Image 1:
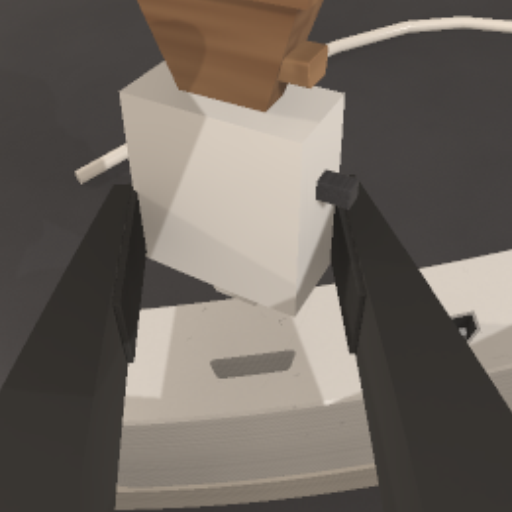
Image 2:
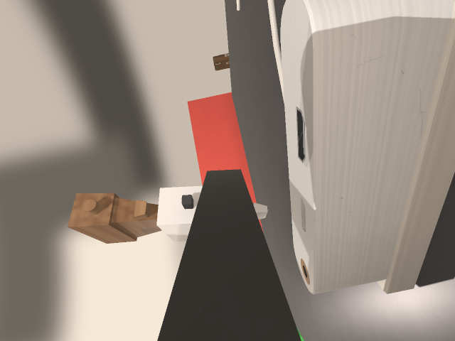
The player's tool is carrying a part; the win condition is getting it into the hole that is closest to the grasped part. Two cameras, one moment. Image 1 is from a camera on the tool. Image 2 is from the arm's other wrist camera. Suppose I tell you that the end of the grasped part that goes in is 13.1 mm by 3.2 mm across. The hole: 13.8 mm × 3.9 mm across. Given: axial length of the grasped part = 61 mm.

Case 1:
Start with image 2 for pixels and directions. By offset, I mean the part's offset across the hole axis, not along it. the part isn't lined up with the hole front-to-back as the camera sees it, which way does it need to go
forward, toward the camera
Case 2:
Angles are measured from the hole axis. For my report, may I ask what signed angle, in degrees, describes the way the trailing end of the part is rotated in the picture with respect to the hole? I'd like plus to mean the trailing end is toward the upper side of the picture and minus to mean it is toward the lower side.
+9°
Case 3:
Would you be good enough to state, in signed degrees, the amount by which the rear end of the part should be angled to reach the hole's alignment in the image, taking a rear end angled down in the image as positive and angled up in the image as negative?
+9°
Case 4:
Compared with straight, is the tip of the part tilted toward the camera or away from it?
The tip is tilted 3° away from the camera.
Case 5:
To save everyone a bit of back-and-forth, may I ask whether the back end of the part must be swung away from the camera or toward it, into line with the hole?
Away
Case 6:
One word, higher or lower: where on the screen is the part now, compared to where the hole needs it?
higher
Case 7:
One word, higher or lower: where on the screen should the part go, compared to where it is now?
lower
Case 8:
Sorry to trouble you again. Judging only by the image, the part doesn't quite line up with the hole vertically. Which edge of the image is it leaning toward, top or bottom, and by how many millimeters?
Top, 3.9 mm
